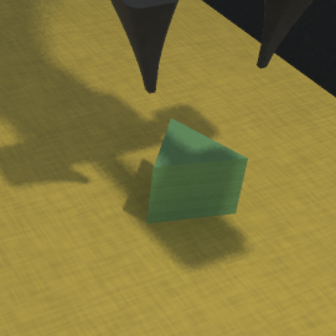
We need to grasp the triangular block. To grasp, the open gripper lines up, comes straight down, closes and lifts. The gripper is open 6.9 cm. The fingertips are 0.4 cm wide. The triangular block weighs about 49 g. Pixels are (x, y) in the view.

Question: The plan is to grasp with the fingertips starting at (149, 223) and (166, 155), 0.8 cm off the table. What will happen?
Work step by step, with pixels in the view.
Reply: Way in: clear.
The fingers overlap it by 3.4 cm from their tips.
Width at the pads: 5.2 cm
Once gripped, the pads press on it about 10° from head-on.
Weight: about 49 g
Center of mass: (186, 175), 1.6 cm horizontally from the middle of where it's gripped
The pads can hold that.
Answer: It's held firmly, and lifts cleanly.
